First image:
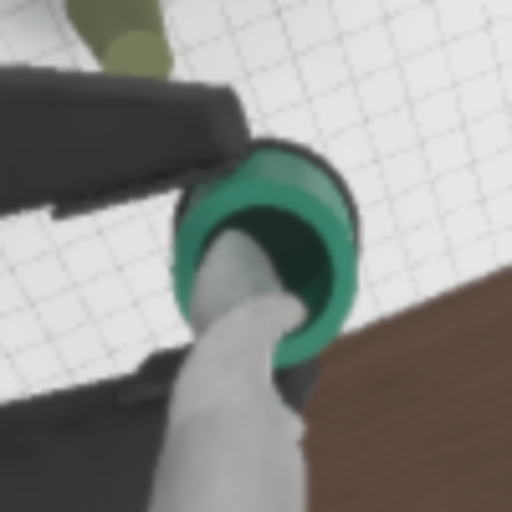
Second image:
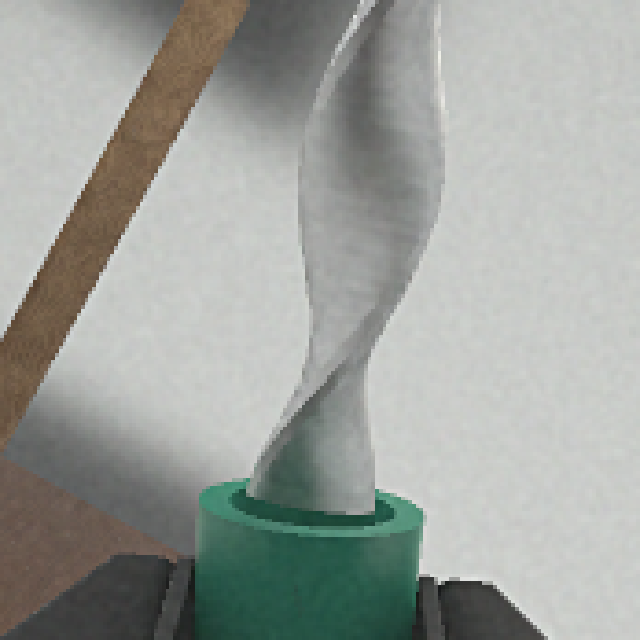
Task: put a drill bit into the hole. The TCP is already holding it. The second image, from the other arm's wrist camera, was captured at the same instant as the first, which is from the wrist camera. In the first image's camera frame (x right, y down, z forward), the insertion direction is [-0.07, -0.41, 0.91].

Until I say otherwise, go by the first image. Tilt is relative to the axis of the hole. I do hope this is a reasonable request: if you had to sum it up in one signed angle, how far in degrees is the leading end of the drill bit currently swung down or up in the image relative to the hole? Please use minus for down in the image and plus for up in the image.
+6°
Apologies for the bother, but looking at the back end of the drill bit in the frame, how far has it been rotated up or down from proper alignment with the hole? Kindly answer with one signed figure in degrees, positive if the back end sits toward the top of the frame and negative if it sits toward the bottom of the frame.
-6°
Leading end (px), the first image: (251, 279)
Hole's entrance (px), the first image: (264, 275)
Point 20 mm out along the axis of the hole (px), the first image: (262, 314)
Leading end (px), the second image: (311, 501)
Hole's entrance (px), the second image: (313, 504)
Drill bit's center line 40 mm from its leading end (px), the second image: (393, 58)
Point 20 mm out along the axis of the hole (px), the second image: (328, 297)
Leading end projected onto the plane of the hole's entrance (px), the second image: (310, 508)
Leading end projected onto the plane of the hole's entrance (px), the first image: (251, 277)
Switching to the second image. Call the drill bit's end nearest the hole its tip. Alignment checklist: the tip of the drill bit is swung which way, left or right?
left
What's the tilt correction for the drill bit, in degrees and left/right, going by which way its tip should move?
6° right
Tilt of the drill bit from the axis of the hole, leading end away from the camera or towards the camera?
Away
